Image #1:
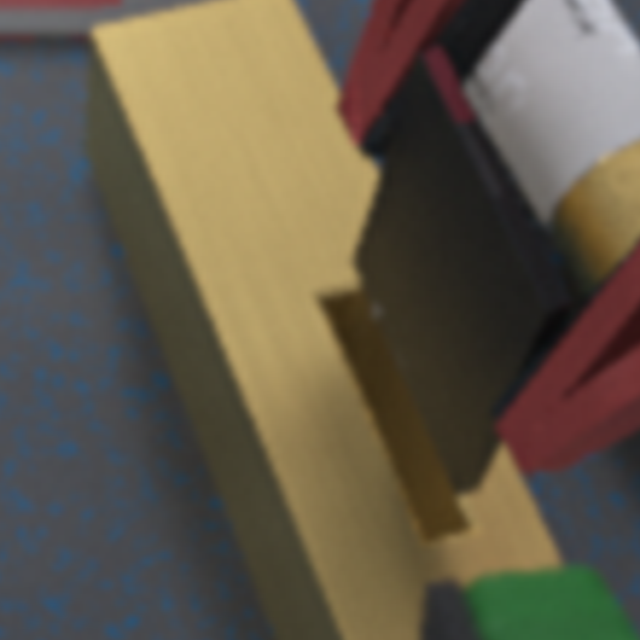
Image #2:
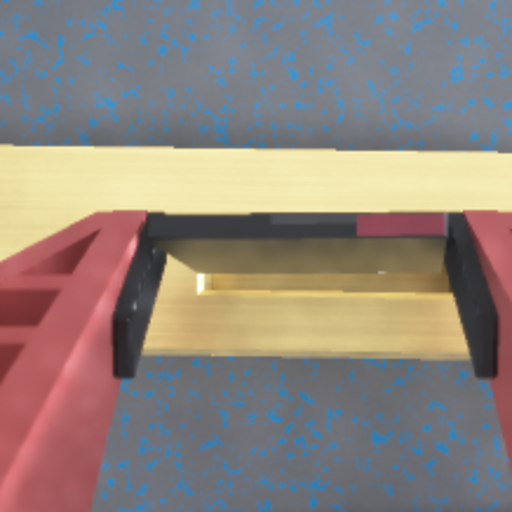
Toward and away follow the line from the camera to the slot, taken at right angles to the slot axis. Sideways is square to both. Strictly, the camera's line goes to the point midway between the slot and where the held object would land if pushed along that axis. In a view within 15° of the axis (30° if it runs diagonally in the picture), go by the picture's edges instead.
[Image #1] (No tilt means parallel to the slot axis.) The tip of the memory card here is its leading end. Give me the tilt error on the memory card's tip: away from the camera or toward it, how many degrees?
Away from the camera, 2°

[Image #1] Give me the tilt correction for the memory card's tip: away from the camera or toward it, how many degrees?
Toward the camera, 2°

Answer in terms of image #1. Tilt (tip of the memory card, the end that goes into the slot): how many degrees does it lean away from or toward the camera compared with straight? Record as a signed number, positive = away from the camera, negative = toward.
2°

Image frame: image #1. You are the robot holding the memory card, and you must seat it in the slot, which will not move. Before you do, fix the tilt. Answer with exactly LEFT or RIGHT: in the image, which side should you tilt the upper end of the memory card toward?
LEFT

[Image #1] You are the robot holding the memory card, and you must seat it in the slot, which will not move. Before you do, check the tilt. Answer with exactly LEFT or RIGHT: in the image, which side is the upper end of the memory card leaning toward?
RIGHT

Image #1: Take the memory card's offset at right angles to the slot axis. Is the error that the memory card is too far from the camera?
No
